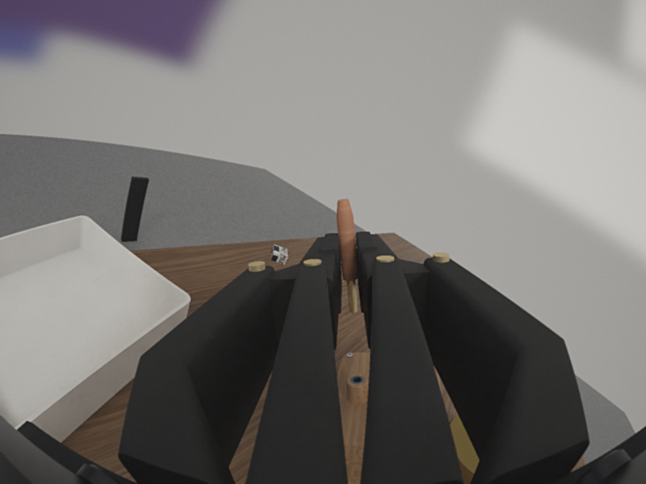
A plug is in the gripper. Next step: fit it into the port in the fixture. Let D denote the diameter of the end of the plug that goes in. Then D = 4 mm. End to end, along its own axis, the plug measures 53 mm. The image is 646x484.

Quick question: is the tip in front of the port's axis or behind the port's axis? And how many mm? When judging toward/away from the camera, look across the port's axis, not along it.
in front, 0.6 mm
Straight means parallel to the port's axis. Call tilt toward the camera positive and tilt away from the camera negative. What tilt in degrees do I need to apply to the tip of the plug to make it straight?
+5°
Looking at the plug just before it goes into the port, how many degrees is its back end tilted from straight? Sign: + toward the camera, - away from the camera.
+5°
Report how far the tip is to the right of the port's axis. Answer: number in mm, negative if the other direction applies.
-0.5
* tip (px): [353, 311]
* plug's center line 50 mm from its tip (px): [343, 206]
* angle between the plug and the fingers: 83 deg
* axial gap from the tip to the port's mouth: 43.1 mm
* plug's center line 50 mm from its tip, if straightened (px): [347, 204]
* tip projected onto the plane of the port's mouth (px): [356, 380]
